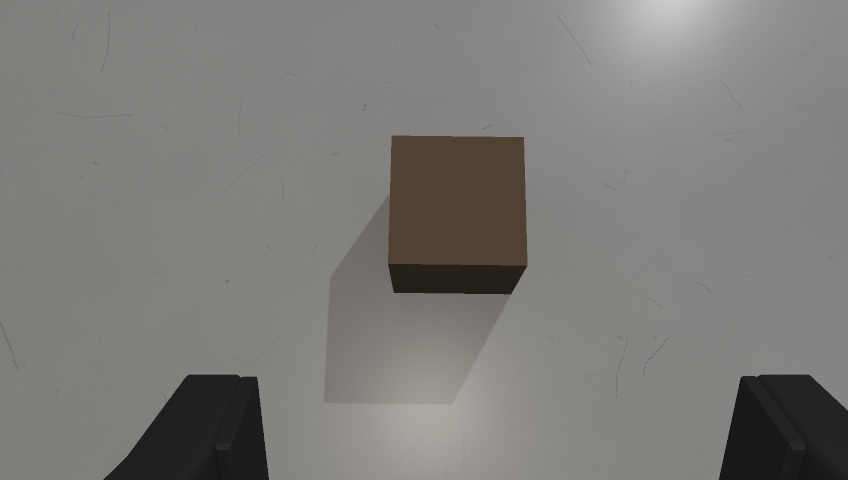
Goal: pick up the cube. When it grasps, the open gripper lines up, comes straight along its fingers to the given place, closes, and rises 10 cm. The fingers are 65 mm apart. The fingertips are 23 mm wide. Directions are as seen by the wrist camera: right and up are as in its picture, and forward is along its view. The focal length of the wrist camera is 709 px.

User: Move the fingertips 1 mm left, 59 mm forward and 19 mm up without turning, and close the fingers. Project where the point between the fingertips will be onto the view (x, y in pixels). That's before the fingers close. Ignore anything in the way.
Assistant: [465, 284]

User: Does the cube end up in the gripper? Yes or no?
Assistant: Yes

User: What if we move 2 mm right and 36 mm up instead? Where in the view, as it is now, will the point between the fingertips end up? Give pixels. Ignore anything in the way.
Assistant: [507, 190]

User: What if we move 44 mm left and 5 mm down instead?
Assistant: [187, 479]
